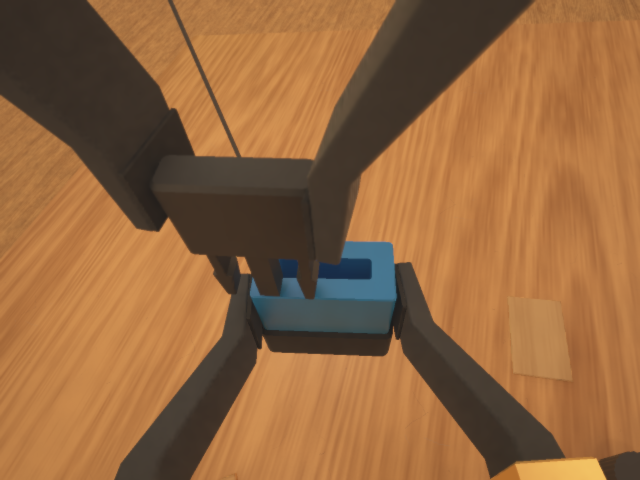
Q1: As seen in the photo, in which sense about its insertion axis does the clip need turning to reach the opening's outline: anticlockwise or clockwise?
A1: anticlockwise
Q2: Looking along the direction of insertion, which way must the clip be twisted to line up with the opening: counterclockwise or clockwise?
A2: counterclockwise
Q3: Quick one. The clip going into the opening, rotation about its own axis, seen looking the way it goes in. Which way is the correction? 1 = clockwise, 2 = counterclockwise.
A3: 2
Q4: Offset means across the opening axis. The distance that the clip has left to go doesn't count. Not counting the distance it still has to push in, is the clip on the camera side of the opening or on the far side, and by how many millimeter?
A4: On the camera side, 3.2 mm.
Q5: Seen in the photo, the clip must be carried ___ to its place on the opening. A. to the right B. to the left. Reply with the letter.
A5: A
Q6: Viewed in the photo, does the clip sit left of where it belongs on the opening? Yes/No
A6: Yes
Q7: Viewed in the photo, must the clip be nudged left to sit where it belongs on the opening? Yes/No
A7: No
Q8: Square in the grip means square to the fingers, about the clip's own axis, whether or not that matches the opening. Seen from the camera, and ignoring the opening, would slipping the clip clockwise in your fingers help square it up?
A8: Yes
